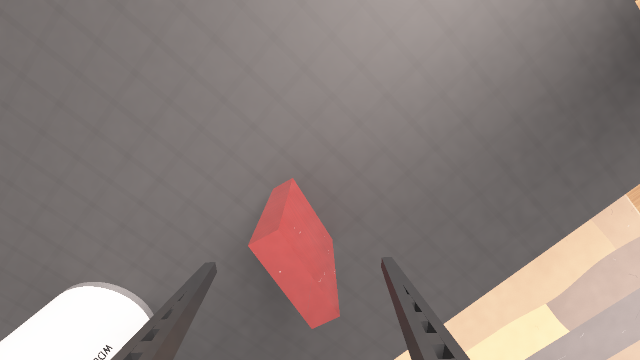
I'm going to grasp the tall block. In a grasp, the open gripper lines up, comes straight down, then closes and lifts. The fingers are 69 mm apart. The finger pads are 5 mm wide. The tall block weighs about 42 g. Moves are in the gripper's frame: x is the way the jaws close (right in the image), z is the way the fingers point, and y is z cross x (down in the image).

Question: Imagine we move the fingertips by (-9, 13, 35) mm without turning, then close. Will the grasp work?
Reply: Yes
